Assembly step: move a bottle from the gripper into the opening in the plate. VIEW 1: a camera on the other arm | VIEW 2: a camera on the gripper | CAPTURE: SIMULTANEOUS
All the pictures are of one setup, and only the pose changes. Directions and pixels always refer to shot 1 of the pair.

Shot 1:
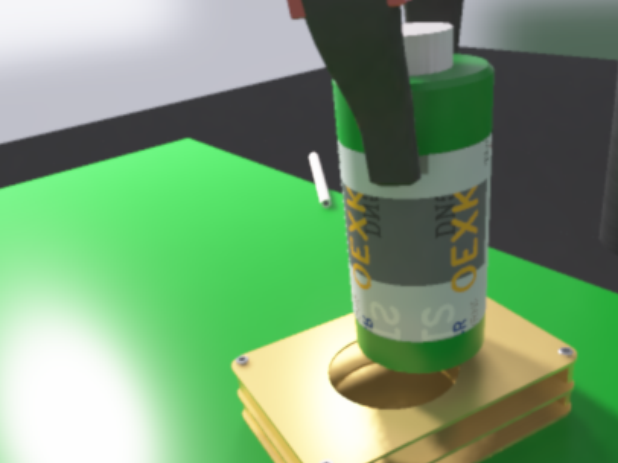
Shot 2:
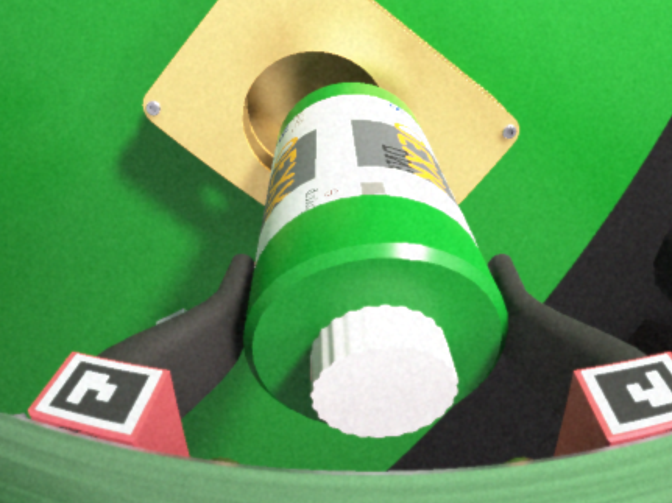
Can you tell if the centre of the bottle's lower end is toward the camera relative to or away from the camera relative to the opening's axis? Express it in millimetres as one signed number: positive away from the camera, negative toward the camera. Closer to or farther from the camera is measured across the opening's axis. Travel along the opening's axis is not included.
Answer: 10
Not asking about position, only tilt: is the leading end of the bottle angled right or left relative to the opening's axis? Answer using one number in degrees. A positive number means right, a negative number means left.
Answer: 0
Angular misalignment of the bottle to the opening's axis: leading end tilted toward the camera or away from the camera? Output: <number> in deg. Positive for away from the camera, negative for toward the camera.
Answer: 0
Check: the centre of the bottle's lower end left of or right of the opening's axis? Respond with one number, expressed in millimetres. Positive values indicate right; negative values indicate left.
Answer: 12
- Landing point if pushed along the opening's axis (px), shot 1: (420, 352)
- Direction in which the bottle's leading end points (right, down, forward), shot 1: [0.08, 0.85, 0.52]
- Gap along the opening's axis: 8 mm

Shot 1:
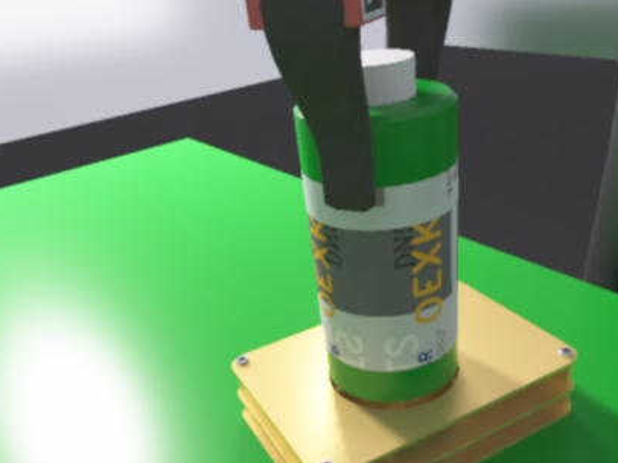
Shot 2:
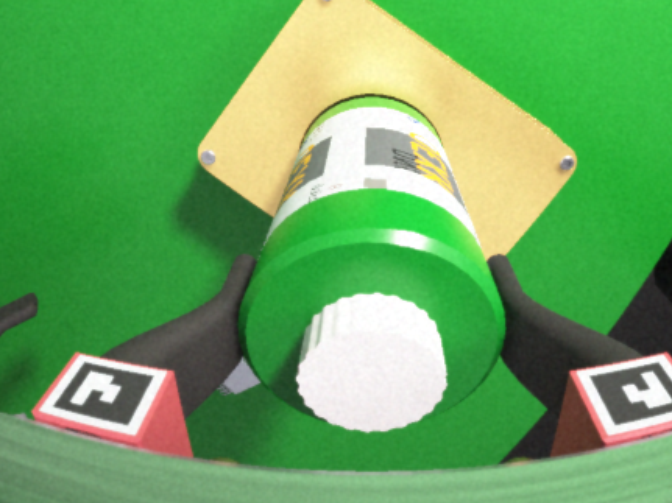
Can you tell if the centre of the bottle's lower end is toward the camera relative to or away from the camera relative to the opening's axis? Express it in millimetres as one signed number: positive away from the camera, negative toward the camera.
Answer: 0
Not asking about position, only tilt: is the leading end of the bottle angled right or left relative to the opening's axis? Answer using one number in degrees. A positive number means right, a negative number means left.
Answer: 0
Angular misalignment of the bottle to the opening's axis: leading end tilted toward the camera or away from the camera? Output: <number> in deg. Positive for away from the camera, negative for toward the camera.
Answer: 0
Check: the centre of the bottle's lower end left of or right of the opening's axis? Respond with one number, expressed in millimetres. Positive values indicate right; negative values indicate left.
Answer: 0
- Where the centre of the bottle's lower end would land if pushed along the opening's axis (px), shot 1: (392, 366)
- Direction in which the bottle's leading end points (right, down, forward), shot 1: [0.08, 0.85, 0.52]
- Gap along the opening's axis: 2 mm
